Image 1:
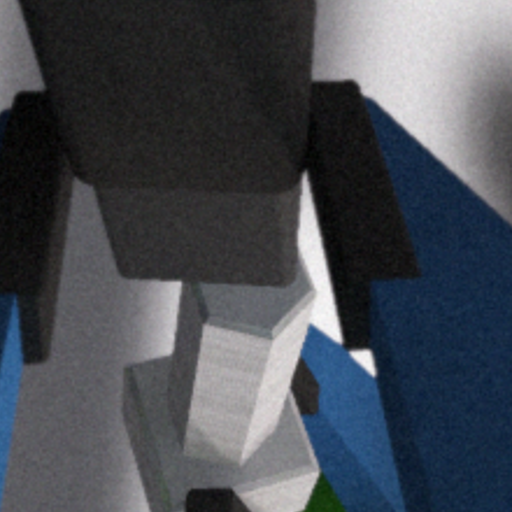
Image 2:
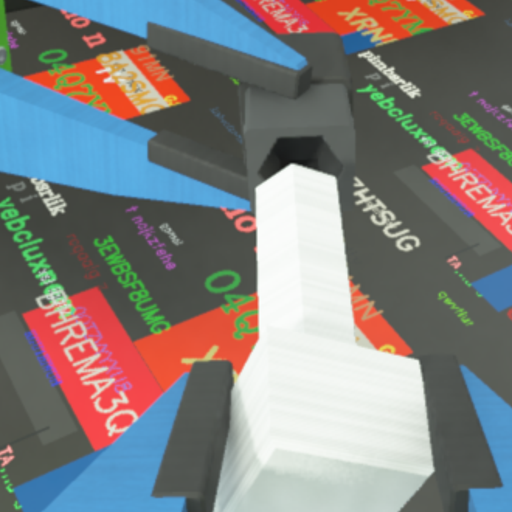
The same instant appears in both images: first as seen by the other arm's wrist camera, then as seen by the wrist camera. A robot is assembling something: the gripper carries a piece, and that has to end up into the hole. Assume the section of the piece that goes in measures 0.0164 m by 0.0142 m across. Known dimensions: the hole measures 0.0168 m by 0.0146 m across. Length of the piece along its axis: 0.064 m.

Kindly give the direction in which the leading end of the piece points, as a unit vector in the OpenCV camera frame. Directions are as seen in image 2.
[-0.08, -0.73, 0.68]
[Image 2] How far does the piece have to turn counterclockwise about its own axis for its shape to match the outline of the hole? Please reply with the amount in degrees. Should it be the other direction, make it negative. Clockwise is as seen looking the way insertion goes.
23.4
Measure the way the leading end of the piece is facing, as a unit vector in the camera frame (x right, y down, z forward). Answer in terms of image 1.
[0.08, -0.59, -0.81]
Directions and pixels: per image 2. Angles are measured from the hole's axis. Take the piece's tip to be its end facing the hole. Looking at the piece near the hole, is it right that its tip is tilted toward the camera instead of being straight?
Yes
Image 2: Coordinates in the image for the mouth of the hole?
[301, 171]
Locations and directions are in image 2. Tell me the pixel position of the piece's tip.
[298, 197]
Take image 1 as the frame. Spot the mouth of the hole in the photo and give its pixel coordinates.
[214, 195]
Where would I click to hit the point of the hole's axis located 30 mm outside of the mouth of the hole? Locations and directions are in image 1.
[234, 318]
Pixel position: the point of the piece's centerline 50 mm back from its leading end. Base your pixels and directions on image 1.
[217, 429]
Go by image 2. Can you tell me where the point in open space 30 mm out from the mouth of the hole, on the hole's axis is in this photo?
[308, 254]
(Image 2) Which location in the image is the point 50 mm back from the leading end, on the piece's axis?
[315, 418]
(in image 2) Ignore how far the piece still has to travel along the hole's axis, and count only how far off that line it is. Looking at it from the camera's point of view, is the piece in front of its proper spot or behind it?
front
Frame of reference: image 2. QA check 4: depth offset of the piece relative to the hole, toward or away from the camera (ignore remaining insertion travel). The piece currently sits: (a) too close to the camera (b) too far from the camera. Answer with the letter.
a
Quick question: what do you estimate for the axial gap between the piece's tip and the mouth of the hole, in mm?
16.0 mm
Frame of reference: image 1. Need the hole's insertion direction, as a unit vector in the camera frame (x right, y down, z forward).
[-0.09, -0.60, -0.79]
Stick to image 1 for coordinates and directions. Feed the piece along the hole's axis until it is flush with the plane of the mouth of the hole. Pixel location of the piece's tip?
[242, 205]
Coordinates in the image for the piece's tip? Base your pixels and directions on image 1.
[251, 275]
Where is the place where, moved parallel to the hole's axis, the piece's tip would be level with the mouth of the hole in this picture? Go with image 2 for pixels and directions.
[295, 157]
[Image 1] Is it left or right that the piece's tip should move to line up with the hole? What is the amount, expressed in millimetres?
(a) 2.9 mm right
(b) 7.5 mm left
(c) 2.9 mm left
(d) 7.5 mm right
c
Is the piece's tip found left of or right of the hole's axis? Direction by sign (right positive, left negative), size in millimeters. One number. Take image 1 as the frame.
2.9
